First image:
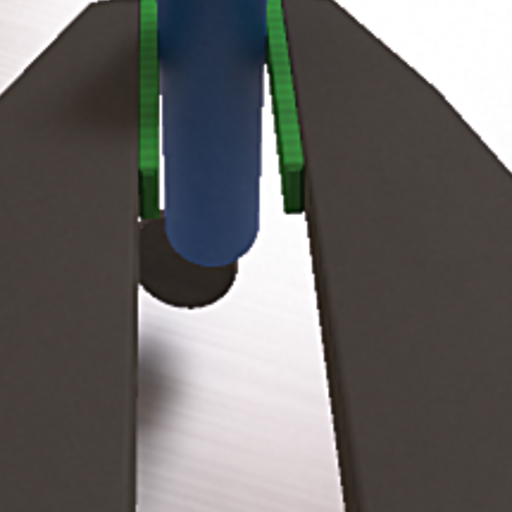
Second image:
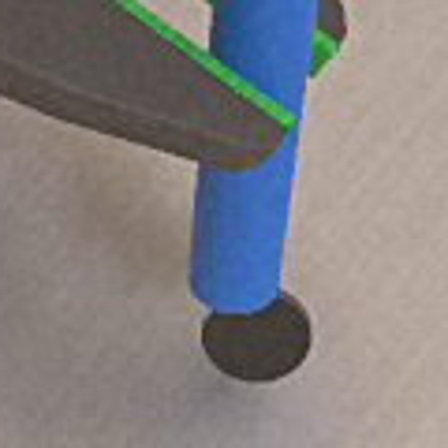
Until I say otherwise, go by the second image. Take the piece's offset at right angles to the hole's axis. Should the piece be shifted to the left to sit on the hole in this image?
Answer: No
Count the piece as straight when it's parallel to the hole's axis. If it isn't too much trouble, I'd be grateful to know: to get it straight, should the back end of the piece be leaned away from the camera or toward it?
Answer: Toward
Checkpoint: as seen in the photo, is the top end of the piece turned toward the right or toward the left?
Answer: right
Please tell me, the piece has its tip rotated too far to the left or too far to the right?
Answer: Too far to the left.
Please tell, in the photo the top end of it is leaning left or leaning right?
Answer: right
